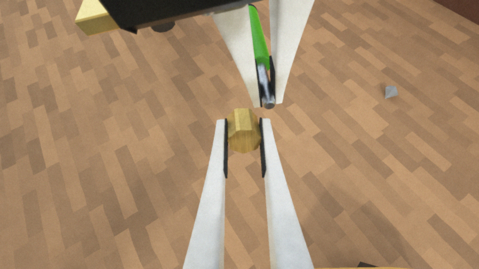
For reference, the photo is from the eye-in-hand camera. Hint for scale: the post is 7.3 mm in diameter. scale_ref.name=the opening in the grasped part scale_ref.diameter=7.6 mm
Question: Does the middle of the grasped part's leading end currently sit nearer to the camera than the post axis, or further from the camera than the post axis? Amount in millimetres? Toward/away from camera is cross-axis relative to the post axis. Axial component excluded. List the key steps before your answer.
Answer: Leading end at [241, 119], post at [269, 106]
Gap along the axis ≈ 2.9 mm
Pushed straight on, it lands at [241, 115]
Its miss has a component of 4.2 px further from the camera
Scale that way ≈ 1.04 px/mm
Offset = 4.2 / 1.04 = 4.0 mm
=> 4.0 mm further

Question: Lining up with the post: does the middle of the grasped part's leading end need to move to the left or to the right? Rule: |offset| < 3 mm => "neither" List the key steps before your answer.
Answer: Leading end at [241, 119], post at [269, 106]
Gap along the axis ≈ 2.9 mm
Pushed straight on, it lands at [241, 115]
Its miss has a component of 29.7 px to the left
Scale that way ≈ 1.69 px/mm
Offset = 29.7 / 1.69 = 17.6 mm
=> right

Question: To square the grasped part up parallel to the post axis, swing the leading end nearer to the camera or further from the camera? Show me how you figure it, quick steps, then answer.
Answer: If it were straight, the grasped part would be seen about 54° from end-on
It's seen about 40° from end-on
Its tail end leans 54 - 40 = 14° nearer to the camera, so its leading end points further from the camera
=> nearer

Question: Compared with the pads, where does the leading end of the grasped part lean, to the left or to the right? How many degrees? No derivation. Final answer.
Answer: 4 degrees left
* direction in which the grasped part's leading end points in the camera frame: [-0.07, -0.69, 0.72]
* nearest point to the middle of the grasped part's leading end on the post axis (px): [270, 110]
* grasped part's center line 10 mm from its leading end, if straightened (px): [243, 133]
